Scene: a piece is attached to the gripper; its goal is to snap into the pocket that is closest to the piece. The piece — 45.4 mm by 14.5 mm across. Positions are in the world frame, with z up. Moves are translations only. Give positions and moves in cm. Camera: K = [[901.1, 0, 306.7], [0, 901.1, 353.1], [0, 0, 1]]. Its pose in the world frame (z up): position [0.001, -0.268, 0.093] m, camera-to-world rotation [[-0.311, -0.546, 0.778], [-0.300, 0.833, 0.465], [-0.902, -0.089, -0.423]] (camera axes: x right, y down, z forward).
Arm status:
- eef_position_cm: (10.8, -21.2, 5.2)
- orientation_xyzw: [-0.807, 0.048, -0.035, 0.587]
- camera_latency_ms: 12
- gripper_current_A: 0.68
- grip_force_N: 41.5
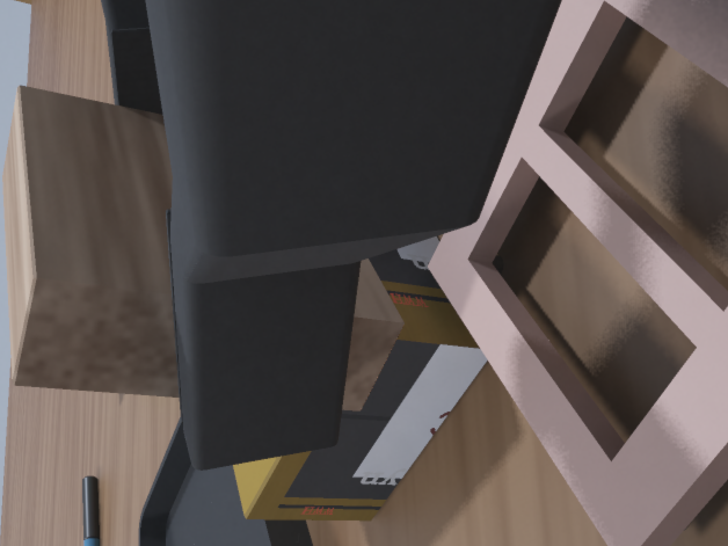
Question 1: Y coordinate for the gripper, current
-21.2
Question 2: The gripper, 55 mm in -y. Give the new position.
(10.8, -26.7, 5.2)
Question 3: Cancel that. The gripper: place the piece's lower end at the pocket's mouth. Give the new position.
(10.8, -21.3, 1.0)
